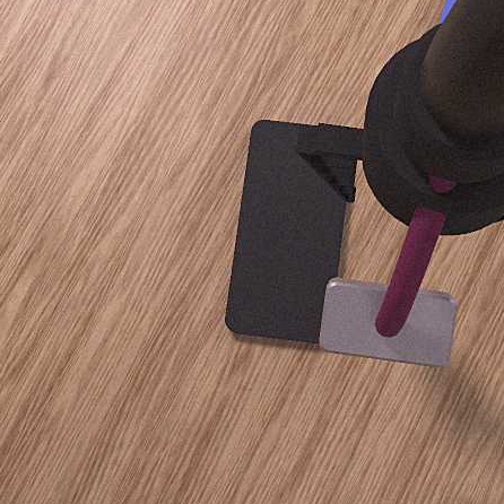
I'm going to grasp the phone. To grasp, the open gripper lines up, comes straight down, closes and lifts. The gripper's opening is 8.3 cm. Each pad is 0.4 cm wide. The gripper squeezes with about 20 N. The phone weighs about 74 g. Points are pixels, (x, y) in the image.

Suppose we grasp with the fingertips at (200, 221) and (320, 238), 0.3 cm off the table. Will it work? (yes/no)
no
